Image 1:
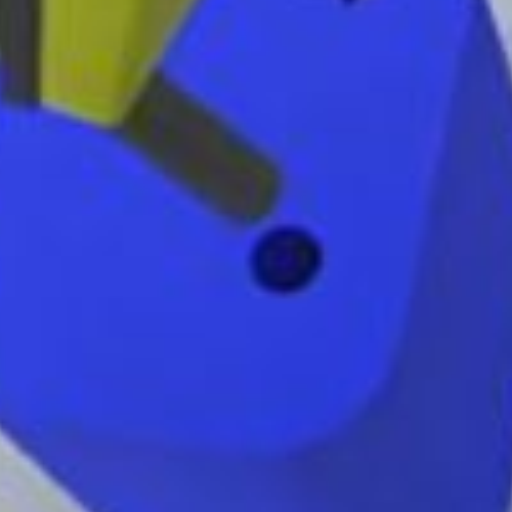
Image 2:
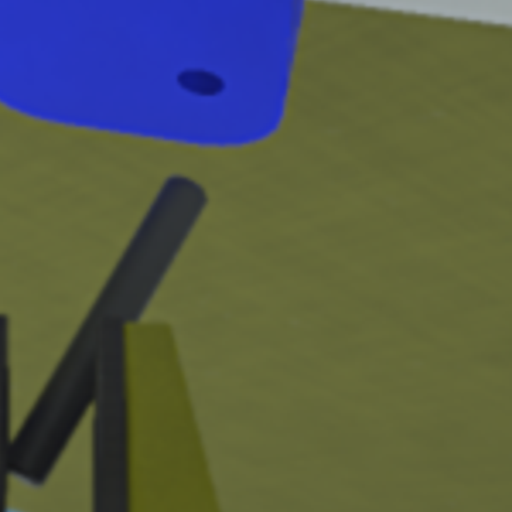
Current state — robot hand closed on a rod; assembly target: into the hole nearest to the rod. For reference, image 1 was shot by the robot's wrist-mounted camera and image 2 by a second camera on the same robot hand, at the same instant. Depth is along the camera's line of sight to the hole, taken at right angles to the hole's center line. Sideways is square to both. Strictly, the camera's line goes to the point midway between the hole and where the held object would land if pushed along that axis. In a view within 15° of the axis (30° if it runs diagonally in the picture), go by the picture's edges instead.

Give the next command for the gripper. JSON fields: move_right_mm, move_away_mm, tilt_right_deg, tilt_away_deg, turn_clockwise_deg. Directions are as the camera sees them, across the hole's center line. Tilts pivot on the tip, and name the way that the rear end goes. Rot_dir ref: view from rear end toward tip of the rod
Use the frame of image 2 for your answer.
{"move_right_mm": -1.0, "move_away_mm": -0.4, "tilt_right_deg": 17, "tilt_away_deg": -4, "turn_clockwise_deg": 0}
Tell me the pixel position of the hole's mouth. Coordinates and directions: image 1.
(285, 259)
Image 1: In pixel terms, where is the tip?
(253, 193)
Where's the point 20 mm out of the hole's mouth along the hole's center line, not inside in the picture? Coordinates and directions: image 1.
(197, 113)
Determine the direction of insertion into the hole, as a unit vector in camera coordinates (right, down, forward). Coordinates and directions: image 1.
[0.35, 0.48, 0.80]
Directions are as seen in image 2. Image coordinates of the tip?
(189, 186)
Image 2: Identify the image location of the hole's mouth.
(201, 82)
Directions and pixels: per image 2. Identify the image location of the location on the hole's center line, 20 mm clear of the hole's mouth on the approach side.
(160, 268)
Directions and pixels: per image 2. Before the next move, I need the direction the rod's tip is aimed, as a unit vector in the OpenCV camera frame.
[0.50, -0.83, 0.26]
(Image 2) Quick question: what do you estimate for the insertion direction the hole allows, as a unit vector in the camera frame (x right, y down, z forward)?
[0.22, -0.91, 0.36]
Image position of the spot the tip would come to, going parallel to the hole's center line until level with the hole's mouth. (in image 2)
(211, 86)
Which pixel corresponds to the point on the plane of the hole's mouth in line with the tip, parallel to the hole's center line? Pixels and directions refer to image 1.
(298, 269)
